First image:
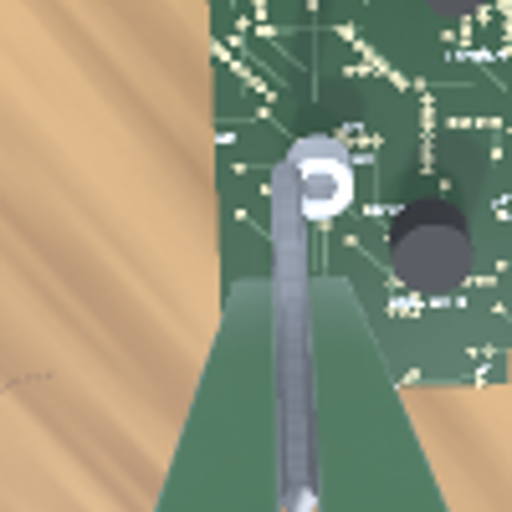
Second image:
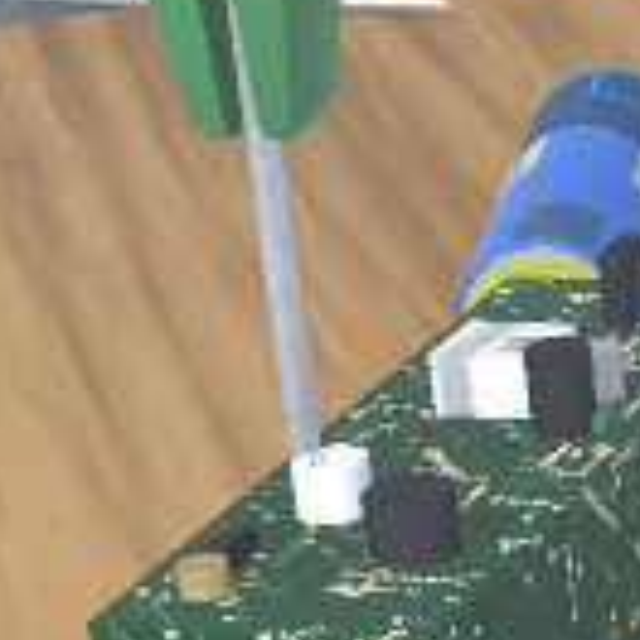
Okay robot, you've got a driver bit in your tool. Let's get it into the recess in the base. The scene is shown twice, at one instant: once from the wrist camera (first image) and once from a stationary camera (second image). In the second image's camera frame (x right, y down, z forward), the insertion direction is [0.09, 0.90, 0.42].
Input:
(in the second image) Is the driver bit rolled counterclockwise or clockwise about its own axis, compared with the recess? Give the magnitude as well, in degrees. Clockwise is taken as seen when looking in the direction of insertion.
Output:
Unclear from this view: probably between 29° clockwise and 12° counterclockwise. I'd look again from closer, or from another side.
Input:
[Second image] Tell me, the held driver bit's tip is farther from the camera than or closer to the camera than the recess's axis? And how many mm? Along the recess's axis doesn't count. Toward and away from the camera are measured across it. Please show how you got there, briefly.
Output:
The second image: leading end at [305, 448], recess at [329, 459]
The first image: leading end at [287, 172], recess at [319, 187]
Let g be the gap along the axis, d the offset away from the second image's camera, and s the offset to the right in the second image
s ≈ -1.9 mm
In the second image it looks 1.2 mm out along the axis: 0.94 g + 0.34 d = 1.2
In the first image it looks -1.6 mm out along the axis: 0.46 g - 0.8 d - 0.38 s = -1.6
Solving: g = 0.2 mm, d = 3.0 mm
Answer: farther, 3.0 mm
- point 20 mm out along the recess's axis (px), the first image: [326, 294]
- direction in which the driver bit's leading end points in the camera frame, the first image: [-0.01, -0.55, 0.84]
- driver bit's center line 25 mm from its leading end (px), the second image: [265, 163]
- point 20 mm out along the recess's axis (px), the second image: [298, 231]
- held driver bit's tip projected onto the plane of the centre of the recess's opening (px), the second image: [305, 450]
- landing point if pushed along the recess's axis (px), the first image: [287, 172]
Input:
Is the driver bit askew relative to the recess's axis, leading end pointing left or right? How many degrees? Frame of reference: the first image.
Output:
0°
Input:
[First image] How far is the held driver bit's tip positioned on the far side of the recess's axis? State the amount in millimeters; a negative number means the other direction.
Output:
-1.8
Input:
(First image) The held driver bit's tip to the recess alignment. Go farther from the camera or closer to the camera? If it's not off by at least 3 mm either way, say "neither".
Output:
neither
